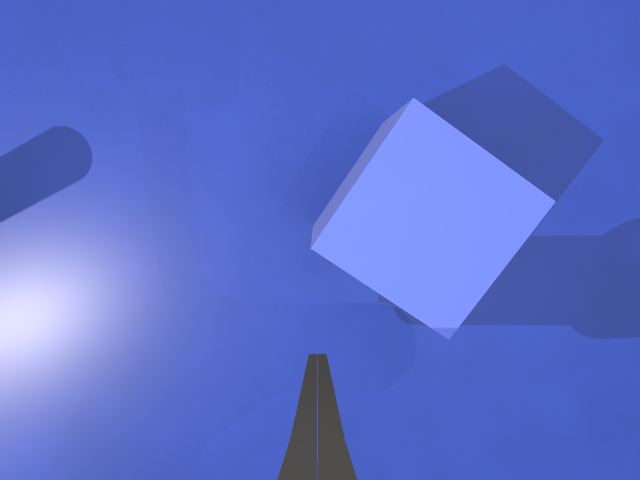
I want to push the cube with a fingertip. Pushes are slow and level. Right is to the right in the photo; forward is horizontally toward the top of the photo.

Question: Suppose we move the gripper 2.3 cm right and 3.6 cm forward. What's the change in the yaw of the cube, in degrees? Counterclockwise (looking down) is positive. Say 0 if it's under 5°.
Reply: 0

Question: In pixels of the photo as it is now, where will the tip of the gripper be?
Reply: [385, 257]

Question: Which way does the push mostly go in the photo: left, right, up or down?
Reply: up

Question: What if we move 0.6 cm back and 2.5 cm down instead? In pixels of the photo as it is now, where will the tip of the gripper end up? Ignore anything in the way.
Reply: [317, 343]
